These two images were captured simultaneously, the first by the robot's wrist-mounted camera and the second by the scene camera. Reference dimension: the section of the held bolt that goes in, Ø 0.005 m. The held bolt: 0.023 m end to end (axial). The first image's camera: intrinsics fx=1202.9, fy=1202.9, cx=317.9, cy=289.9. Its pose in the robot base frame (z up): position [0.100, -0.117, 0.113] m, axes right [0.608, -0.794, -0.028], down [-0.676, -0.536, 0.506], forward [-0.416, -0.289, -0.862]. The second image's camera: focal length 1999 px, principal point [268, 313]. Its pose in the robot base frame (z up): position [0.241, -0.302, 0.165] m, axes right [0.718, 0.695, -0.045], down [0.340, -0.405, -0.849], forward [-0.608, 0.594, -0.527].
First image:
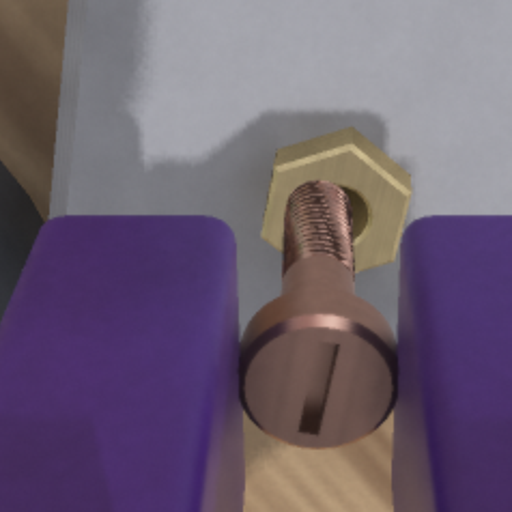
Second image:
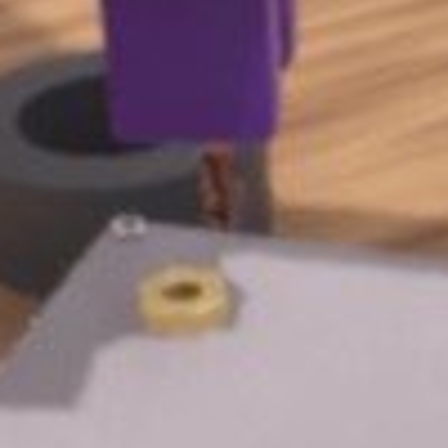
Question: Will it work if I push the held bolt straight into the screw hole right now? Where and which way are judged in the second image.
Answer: Not yet. Move the held bolt 6 mm to the left. Then push it straight in.
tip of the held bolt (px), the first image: [318, 208]
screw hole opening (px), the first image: [335, 217]
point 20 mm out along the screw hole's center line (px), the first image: [331, 347]
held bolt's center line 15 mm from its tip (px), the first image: [318, 314]
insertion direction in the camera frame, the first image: [0.03, -0.51, 0.86]
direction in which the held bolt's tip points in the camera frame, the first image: [0.00, -0.51, 0.86]
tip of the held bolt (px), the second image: [222, 218]
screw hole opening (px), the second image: [181, 289]
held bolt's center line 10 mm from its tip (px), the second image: [218, 153]
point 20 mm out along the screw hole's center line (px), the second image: [171, 161]
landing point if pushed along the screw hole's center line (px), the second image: [227, 286]
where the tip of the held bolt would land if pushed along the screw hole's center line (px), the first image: [321, 149]
